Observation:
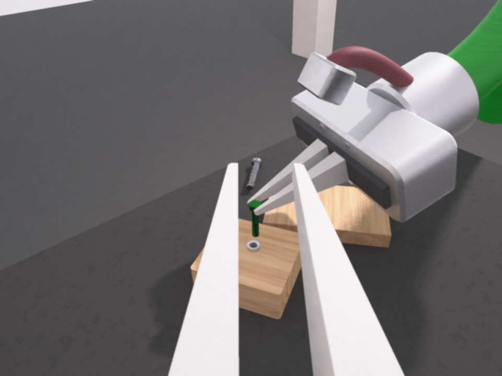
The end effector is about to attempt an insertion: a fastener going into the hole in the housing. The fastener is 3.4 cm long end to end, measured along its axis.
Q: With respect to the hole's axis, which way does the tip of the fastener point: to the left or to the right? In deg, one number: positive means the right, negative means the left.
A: 0.0
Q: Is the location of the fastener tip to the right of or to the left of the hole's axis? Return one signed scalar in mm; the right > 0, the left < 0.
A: 2.1
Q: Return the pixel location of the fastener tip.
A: (255, 235)
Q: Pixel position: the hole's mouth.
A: (253, 244)
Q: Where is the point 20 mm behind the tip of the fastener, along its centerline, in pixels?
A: (255, 216)
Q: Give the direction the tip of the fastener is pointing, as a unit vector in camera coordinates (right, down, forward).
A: [0.03, 0.81, 0.59]
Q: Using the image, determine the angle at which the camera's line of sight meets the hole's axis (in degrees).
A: 45.7
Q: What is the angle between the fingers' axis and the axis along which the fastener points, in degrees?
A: 72.5
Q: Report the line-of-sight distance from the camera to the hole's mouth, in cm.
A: 34.5 cm
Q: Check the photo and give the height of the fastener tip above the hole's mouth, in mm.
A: 10.1
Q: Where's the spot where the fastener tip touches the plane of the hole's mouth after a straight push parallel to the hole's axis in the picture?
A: (255, 243)
